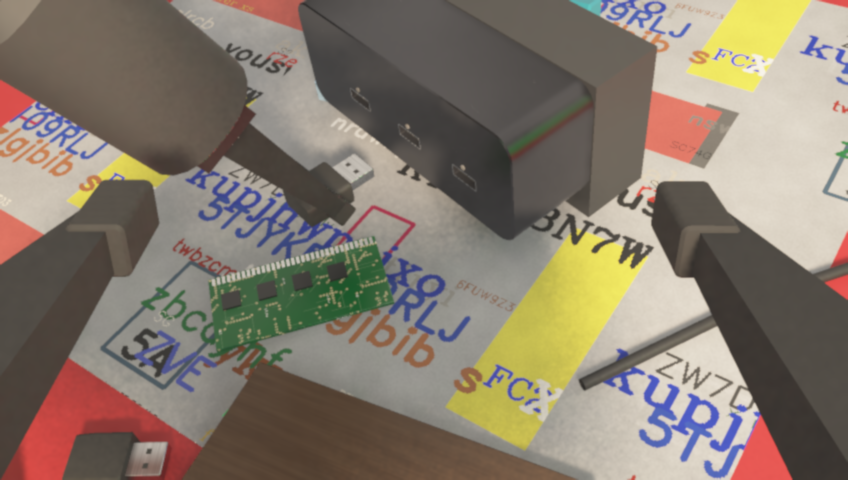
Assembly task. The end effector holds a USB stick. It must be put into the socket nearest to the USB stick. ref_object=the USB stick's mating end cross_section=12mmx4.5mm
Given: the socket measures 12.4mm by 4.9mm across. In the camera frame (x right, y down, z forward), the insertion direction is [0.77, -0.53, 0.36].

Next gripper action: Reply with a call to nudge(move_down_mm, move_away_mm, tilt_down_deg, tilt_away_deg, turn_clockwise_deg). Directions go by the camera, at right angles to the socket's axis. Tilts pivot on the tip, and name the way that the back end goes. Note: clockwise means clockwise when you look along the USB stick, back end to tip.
nudge(0.0, 0.0, 0, 0, 0)
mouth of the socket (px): x=409, y=136
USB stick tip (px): x=364, y=164
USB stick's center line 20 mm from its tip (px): x=322, y=191
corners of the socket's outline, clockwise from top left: x=398, y=124, x=418, y=139, x=420, y=148, x=400, y=133
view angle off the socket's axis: 66°
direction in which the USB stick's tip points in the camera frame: [0.77, -0.53, 0.36]
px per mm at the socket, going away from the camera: 1.0
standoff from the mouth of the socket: 22.1 mm
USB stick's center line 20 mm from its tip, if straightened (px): x=322, y=191
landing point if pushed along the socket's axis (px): x=409, y=136
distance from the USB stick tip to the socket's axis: 0.0 mm
